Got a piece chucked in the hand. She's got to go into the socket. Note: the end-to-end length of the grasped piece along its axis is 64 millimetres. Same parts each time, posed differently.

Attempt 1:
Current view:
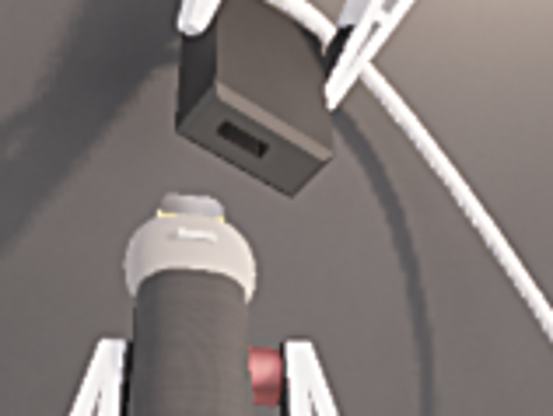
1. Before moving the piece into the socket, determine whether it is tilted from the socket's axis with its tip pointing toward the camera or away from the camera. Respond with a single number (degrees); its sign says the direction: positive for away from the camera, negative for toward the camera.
-1
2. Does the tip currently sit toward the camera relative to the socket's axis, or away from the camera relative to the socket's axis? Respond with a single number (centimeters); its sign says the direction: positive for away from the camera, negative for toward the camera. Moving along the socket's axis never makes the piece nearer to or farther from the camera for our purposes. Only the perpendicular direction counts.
-0.64
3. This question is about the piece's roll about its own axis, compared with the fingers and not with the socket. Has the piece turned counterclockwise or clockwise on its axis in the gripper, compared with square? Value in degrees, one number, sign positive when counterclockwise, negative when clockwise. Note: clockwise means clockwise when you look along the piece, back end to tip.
-8
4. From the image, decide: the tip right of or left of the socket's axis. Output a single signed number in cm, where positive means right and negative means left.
-1.02
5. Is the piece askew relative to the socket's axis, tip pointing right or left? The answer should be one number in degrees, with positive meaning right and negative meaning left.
-2
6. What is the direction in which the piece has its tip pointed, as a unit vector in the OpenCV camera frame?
[-0.03, -0.74, 0.67]

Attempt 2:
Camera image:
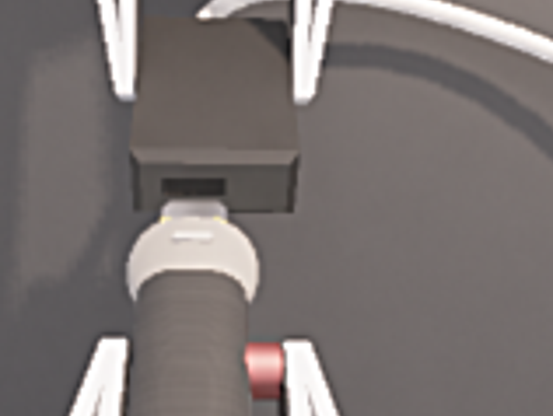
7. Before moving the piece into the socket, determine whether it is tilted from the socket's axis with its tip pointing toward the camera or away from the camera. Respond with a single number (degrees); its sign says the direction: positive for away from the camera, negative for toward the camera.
0
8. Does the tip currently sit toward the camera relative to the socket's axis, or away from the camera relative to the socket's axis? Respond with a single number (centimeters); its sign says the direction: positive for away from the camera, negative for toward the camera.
0.00
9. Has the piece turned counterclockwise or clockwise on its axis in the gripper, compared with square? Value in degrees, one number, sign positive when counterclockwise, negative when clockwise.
0
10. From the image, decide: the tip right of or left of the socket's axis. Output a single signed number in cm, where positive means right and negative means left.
0.00
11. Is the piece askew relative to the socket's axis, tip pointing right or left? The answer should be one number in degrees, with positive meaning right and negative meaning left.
0
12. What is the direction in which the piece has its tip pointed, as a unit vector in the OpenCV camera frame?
[-0.01, -0.72, 0.70]

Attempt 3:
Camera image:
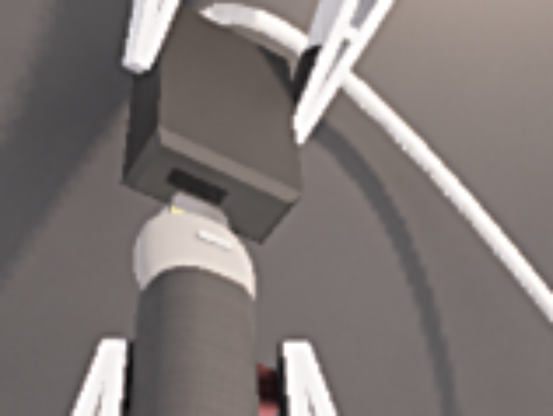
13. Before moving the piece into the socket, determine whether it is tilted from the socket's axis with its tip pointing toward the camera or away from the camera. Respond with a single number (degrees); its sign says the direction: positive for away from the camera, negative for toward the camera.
0
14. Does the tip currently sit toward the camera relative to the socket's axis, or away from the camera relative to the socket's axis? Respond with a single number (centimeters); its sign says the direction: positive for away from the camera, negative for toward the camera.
-0.01
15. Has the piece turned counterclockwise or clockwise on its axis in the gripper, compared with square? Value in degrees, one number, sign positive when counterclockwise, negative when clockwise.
-29
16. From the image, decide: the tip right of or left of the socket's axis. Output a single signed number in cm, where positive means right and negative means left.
0.00
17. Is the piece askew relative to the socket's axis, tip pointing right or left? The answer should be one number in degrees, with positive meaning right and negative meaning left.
0
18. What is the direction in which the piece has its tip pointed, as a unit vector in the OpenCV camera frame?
[-0.02, -0.72, 0.69]
